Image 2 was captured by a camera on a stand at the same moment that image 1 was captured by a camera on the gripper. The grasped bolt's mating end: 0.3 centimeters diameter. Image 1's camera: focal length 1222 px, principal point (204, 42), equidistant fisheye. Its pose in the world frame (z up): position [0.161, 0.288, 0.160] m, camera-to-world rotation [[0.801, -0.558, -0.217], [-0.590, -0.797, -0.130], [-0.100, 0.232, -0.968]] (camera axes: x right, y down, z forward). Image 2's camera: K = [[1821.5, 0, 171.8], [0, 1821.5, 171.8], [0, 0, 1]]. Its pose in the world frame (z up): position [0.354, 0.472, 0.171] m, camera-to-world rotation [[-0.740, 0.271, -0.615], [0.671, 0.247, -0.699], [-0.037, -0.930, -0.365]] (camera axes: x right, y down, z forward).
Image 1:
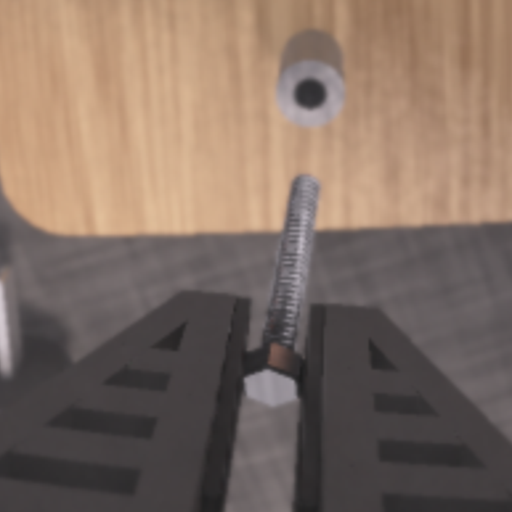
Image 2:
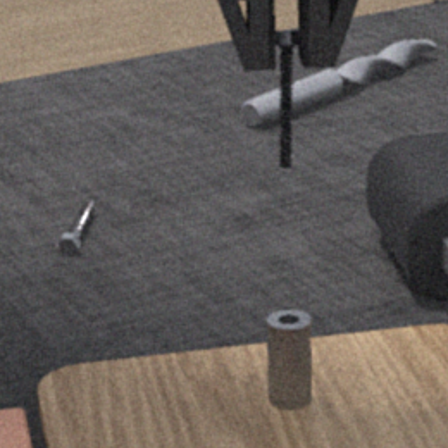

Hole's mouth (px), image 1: (310, 94)
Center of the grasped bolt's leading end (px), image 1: (306, 184)
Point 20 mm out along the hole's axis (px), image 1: (306, 147)
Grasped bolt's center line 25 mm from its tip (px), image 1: (270, 387)
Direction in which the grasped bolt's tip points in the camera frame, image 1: [0.17, -0.57, 0.81]
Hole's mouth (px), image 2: (289, 319)
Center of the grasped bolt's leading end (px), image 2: (285, 170)
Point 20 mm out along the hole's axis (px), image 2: (287, 220)
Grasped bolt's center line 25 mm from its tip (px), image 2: (286, 31)
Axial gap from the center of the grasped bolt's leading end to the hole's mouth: 29.6 mm
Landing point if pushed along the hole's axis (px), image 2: (287, 318)
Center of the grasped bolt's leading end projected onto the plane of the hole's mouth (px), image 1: (311, 98)
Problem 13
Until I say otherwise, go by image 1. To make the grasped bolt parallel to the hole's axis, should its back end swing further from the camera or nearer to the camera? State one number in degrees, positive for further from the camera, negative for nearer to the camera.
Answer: -21.4
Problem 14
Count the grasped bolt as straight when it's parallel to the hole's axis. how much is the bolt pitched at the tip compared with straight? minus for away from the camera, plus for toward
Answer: +21.4°
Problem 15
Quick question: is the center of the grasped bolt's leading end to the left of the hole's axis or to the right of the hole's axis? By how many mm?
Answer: Right, 0.2 mm
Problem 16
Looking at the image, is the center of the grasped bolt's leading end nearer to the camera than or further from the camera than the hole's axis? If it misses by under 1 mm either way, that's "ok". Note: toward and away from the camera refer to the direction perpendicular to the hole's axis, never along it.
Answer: ok
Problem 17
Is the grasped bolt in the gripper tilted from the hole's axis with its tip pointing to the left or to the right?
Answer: Right
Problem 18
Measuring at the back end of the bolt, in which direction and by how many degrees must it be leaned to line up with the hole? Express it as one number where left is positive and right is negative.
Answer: -3.9°
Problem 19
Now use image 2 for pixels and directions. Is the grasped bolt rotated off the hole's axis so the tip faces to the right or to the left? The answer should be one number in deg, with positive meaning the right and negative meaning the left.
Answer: -1.4
